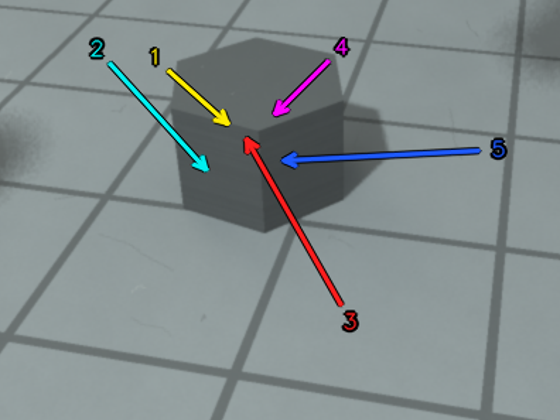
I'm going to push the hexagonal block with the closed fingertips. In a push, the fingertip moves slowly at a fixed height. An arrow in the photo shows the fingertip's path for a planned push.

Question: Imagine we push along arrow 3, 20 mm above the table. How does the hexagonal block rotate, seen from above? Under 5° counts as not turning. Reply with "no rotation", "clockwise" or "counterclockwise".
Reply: clockwise
